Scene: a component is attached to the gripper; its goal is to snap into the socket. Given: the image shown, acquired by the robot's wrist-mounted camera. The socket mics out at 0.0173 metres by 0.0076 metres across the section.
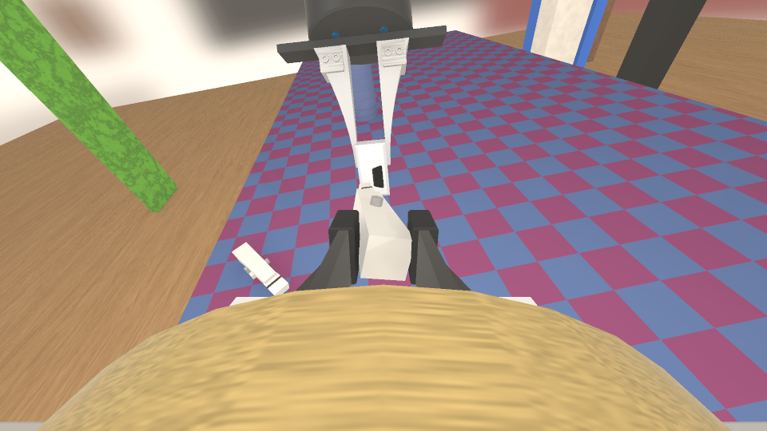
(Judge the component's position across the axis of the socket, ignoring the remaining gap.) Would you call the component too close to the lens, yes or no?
No

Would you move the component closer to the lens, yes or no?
Yes

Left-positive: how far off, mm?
8.9 mm

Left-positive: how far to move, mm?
-8.9 mm

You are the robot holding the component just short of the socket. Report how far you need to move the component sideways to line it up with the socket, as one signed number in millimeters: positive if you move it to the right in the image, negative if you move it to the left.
+8.9 mm

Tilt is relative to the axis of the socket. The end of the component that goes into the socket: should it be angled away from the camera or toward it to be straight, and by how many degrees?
Toward the camera, 3°

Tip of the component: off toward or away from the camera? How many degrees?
Away, 3°

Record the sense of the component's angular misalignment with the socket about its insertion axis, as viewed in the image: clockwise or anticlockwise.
clockwise

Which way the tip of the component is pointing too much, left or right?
It points too much to the left.

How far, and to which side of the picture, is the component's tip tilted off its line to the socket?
10° to the left

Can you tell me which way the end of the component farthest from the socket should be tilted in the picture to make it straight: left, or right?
Left
